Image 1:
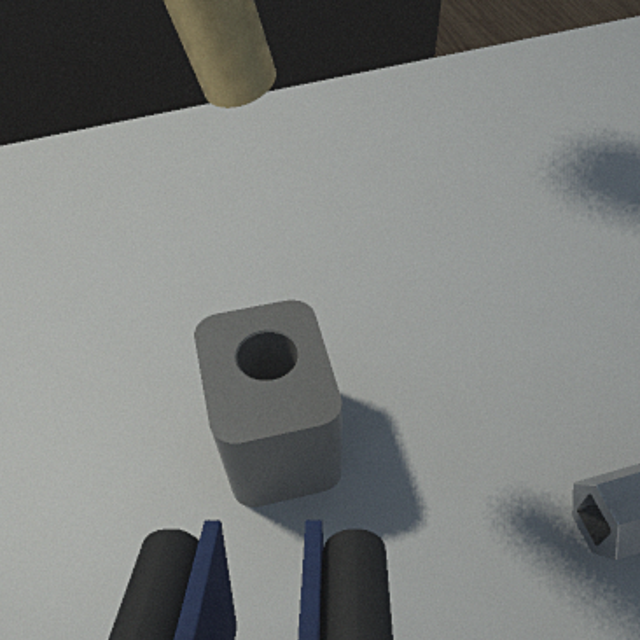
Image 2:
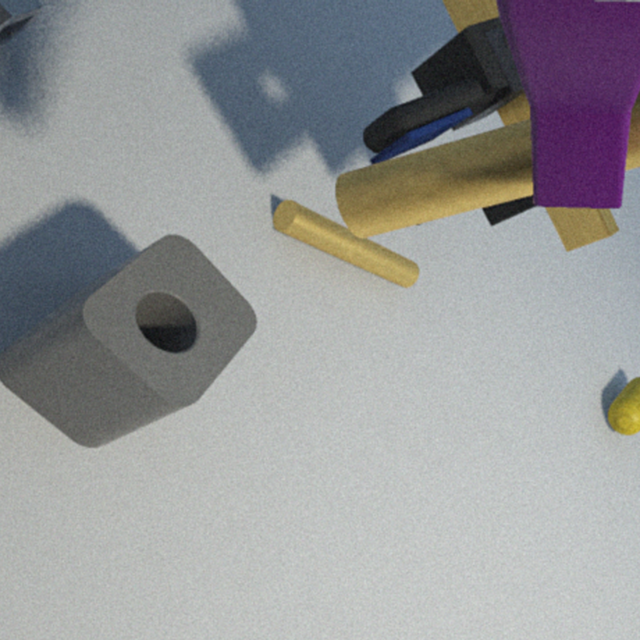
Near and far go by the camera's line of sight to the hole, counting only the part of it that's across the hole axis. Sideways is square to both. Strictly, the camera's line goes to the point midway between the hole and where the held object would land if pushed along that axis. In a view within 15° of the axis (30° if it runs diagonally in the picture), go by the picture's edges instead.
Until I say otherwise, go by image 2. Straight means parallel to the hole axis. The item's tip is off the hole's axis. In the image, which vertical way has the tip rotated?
Up
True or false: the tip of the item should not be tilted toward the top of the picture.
True
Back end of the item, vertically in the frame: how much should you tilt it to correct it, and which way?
12°, up
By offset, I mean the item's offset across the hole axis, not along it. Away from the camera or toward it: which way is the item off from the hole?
toward
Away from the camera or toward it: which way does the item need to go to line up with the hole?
away
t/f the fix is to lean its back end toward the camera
true
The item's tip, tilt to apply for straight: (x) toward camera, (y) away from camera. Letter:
y
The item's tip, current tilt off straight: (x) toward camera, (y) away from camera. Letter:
x
